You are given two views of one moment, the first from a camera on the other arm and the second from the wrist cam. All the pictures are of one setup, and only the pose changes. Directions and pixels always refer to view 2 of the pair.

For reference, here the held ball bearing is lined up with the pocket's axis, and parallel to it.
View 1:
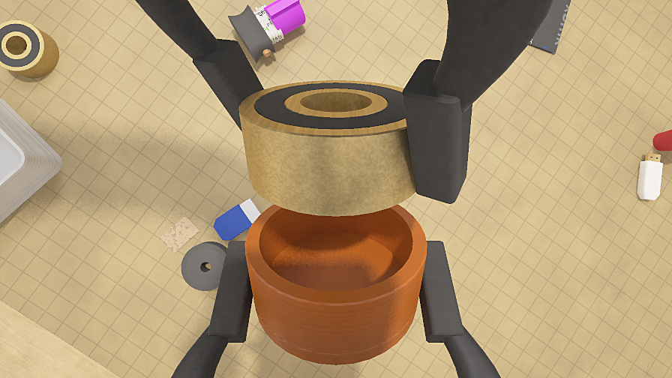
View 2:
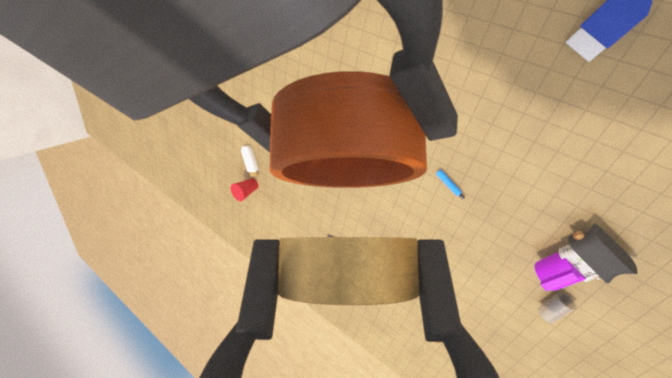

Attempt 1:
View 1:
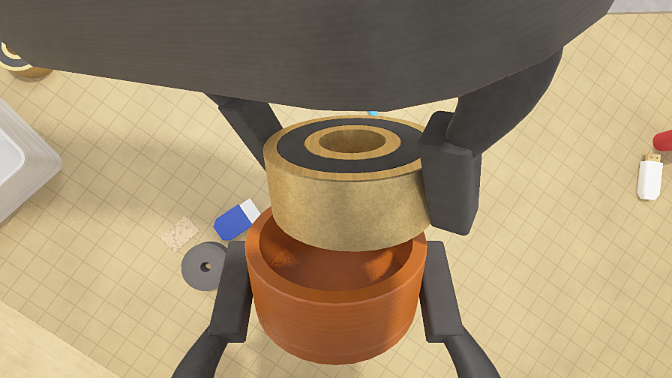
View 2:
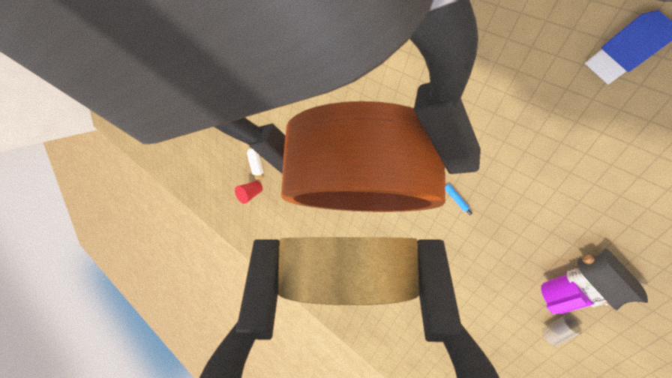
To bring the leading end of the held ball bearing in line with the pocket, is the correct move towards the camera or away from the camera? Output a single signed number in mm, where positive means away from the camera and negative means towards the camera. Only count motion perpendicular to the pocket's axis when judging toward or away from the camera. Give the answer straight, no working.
-2.5
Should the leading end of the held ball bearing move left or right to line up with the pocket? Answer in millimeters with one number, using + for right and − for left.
4.0
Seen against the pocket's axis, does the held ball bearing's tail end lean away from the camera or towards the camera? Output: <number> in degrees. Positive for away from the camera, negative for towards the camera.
0
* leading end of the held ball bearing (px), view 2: (347, 238)
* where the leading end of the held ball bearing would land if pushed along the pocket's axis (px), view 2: (349, 203)

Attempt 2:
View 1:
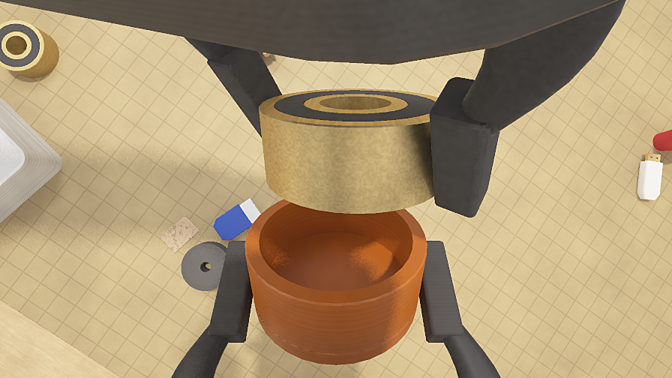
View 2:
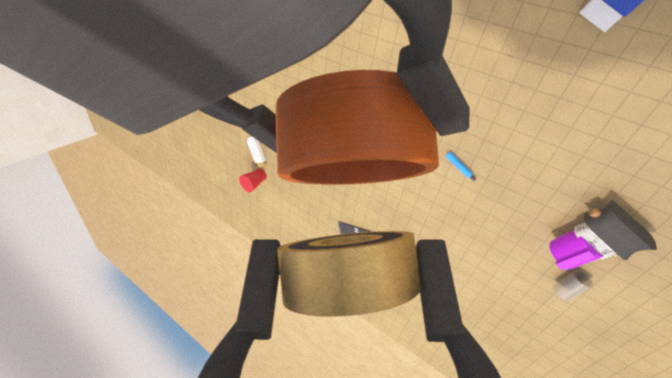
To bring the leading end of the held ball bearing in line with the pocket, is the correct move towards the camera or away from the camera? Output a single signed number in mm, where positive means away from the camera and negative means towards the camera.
-0.9
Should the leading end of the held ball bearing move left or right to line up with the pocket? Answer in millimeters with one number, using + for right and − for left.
5.0
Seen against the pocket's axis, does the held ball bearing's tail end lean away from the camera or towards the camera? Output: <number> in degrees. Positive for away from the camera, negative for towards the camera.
4
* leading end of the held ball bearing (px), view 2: (345, 239)
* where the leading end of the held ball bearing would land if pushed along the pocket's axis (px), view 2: (342, 175)

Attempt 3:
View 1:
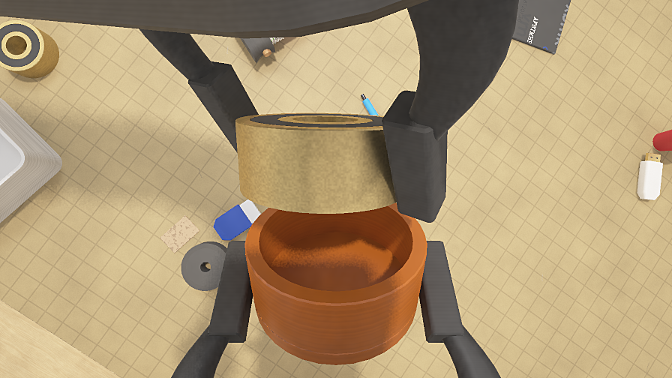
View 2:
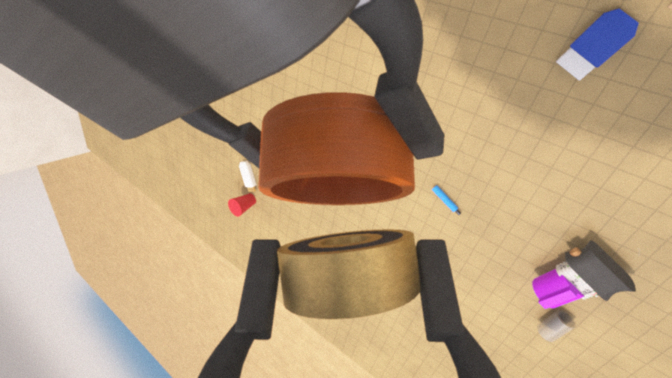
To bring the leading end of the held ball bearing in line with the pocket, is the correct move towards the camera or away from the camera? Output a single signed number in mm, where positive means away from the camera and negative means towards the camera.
1.2
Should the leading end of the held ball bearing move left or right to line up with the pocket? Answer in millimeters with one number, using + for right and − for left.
-2.9
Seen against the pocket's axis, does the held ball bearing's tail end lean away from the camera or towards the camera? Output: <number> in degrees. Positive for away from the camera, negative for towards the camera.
12
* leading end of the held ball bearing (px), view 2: (345, 240)
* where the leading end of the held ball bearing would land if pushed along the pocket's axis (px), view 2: (345, 192)

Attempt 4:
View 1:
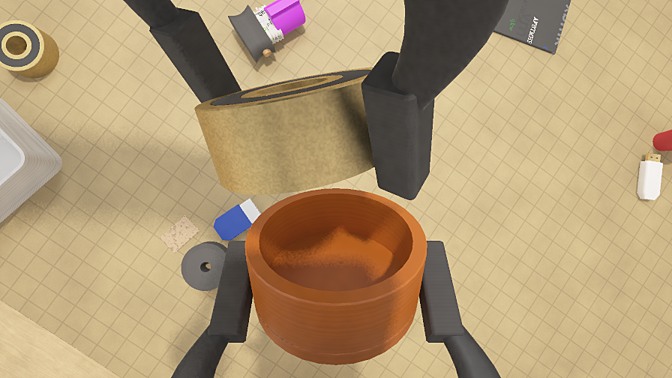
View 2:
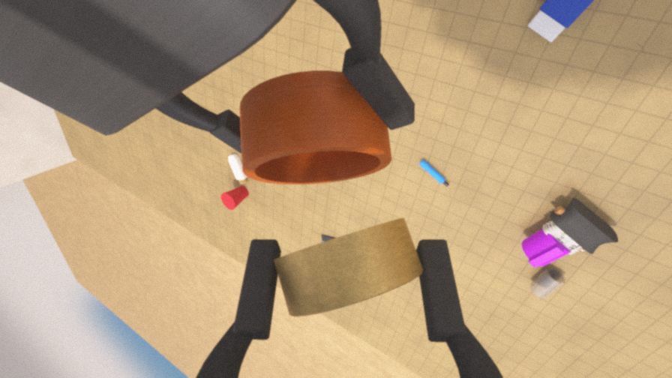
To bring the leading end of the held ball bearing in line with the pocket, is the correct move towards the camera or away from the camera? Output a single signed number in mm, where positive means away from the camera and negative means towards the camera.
5.1
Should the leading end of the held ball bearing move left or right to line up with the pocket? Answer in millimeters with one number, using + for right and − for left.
-5.2
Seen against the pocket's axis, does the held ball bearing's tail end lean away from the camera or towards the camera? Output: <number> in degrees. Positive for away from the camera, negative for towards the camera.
-1
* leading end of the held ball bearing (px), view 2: (339, 239)
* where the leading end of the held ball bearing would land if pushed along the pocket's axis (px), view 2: (332, 164)

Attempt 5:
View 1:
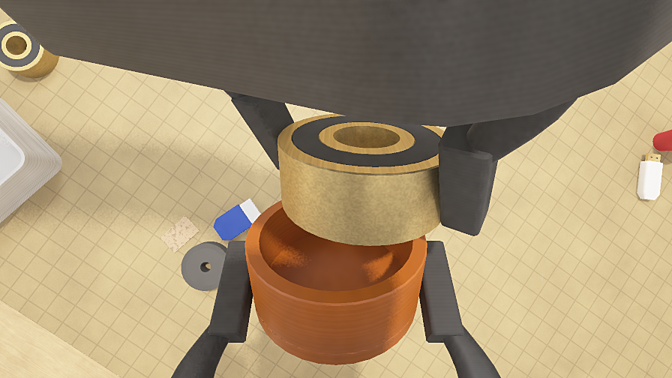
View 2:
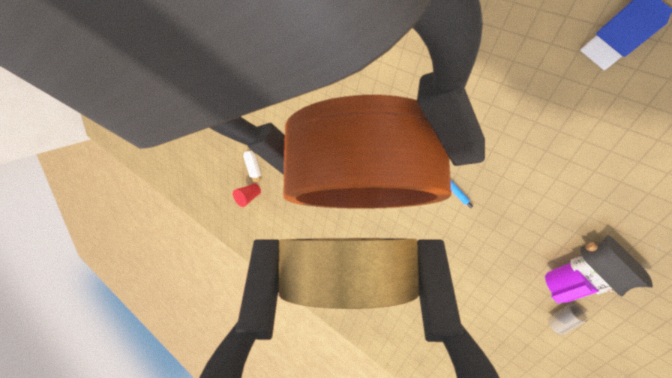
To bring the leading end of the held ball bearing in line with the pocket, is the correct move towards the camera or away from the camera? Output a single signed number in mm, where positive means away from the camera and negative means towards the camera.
-4.6
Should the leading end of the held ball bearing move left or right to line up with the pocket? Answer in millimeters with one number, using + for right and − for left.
5.9
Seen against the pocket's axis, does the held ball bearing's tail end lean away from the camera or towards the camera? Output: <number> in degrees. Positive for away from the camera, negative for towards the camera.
2
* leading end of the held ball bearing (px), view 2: (347, 239)
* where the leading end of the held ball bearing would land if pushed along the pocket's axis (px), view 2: (347, 201)
